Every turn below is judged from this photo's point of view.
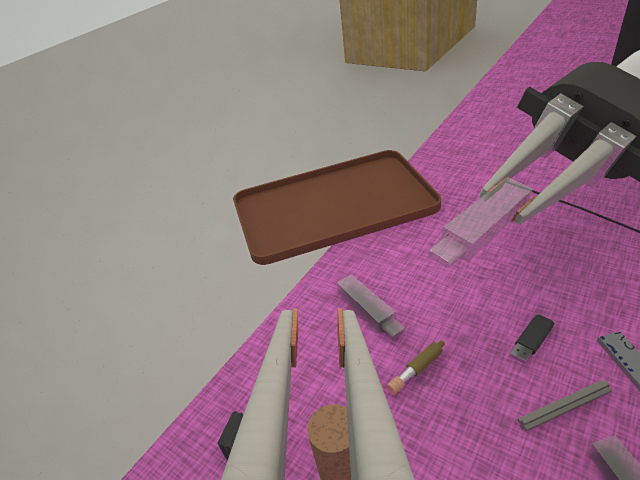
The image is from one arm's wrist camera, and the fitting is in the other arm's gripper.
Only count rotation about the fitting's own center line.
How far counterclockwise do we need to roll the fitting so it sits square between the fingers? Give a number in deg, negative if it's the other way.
-11
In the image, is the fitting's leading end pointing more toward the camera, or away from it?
toward
